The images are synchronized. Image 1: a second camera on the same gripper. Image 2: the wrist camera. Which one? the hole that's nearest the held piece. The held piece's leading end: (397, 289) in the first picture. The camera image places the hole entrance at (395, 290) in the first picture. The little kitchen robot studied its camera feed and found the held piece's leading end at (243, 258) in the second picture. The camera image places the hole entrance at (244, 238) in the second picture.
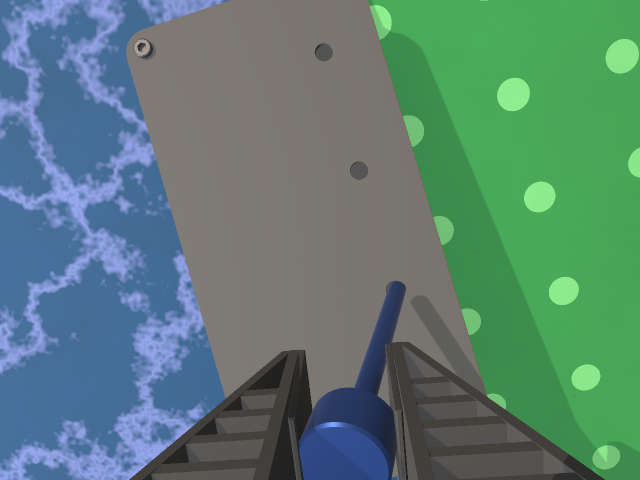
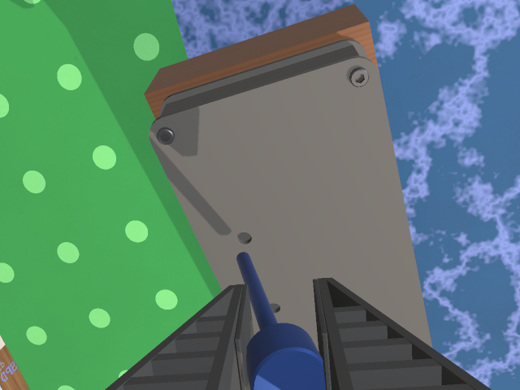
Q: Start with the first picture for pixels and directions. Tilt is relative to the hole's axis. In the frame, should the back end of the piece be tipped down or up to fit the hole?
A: up

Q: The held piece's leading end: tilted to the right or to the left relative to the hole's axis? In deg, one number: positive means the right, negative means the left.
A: 10

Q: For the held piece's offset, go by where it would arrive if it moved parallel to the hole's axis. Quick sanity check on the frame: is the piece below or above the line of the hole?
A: Above

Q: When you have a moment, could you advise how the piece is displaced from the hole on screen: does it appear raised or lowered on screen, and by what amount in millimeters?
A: Raised, 1.0 mm

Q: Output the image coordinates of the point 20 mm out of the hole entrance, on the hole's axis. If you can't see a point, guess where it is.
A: (400, 296)

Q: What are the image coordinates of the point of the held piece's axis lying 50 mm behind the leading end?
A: (364, 396)

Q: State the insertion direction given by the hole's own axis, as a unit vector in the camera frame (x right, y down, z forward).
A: [0.08, 0.00, 1.00]

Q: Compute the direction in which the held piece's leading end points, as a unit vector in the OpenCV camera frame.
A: [0.25, -0.32, 0.91]

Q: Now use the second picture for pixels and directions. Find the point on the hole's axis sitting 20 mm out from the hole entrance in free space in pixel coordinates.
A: (241, 277)

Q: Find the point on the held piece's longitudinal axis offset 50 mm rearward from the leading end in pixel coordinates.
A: (271, 334)

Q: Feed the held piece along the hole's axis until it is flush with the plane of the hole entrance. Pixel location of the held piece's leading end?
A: (244, 240)

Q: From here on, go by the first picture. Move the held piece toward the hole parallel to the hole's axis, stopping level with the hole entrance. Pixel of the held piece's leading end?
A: (395, 286)
